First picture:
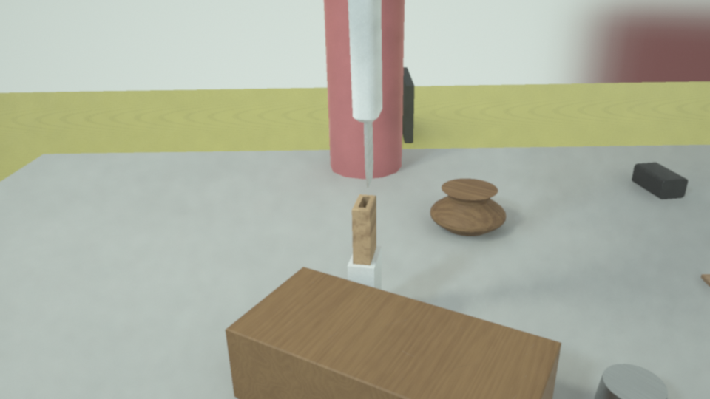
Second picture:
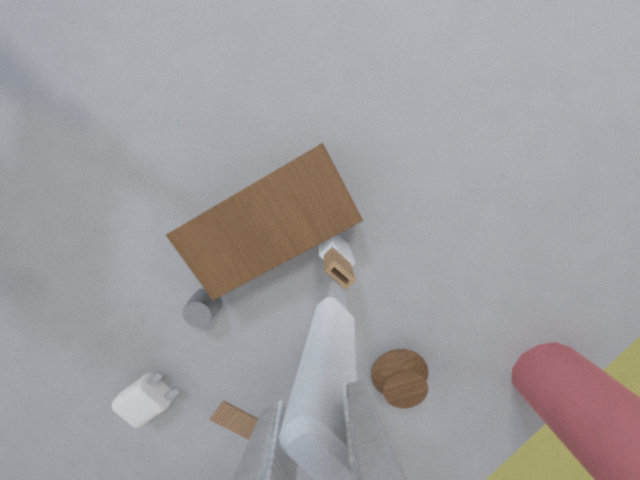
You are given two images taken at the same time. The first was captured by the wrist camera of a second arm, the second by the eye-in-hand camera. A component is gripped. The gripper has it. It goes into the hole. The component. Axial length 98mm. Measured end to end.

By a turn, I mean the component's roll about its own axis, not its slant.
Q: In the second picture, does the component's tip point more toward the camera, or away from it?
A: Away
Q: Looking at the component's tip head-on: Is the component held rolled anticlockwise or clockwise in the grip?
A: Clockwise
